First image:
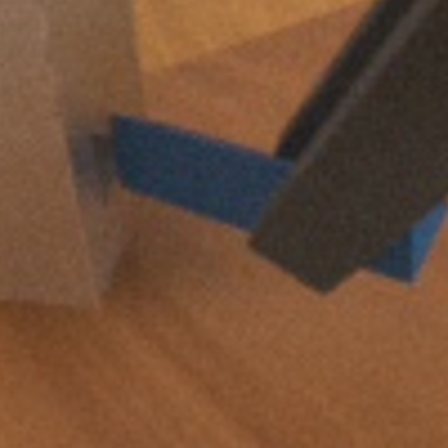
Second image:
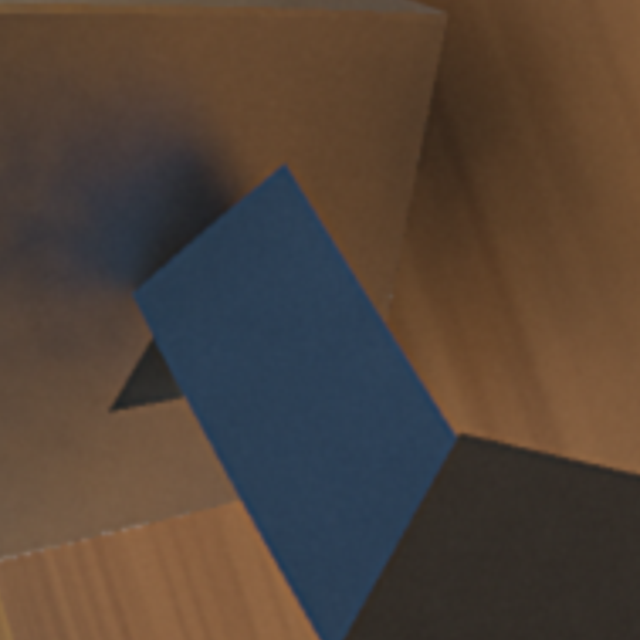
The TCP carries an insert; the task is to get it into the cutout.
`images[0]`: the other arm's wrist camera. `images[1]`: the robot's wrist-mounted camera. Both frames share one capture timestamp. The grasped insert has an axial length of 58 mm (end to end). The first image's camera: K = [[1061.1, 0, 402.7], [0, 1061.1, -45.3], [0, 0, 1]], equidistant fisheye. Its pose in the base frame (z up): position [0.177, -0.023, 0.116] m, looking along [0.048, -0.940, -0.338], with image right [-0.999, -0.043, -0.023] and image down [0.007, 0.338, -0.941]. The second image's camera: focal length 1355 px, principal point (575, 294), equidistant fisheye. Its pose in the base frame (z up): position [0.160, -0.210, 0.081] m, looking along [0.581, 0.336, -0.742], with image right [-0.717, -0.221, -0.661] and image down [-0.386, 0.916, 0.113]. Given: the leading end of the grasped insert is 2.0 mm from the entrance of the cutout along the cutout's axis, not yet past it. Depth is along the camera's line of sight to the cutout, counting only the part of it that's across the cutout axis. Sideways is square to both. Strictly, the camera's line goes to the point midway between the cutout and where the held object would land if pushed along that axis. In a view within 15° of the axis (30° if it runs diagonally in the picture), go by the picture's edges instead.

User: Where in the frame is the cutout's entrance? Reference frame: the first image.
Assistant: (105, 161)
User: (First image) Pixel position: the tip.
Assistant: (131, 140)
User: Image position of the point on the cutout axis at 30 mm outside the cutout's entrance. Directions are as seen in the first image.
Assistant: (282, 166)
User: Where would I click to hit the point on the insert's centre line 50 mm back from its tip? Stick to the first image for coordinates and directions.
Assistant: (380, 217)
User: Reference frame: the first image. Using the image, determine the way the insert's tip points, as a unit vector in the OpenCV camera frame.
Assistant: [-0.87, -0.14, 0.46]
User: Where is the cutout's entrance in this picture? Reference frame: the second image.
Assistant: (200, 343)
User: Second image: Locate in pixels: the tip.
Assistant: (237, 246)
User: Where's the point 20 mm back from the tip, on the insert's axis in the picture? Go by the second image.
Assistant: (372, 475)
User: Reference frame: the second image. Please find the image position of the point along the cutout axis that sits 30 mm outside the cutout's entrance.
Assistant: (472, 548)
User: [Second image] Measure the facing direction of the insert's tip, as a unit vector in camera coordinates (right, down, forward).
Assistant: [-0.54, -0.75, 0.37]
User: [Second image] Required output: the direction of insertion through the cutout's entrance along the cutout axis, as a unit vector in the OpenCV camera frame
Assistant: [-0.72, -0.39, 0.58]
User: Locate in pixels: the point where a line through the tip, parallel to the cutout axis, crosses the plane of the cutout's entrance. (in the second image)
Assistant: (222, 235)
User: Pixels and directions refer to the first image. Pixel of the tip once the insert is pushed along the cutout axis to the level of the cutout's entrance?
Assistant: (120, 140)
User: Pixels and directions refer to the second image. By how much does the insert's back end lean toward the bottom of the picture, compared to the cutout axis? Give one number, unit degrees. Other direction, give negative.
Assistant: 22
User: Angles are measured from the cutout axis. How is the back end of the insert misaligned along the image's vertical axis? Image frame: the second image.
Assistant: Tilted down
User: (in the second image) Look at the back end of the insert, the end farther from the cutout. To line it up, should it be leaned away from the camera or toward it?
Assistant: Toward it
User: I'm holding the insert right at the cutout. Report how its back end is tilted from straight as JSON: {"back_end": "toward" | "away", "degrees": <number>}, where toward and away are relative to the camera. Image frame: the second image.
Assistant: {"back_end": "away", "degrees": 16}
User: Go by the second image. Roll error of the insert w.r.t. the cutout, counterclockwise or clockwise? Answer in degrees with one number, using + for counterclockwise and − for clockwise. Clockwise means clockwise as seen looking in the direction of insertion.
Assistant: -1
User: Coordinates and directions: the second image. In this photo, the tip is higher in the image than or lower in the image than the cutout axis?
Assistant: Higher
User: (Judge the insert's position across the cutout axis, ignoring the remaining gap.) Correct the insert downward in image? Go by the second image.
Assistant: Yes
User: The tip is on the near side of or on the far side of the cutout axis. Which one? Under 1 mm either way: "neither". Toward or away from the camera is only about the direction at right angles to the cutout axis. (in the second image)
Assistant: Near side
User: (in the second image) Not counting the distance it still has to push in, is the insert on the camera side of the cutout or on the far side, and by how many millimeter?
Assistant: On the camera side, 4 mm.
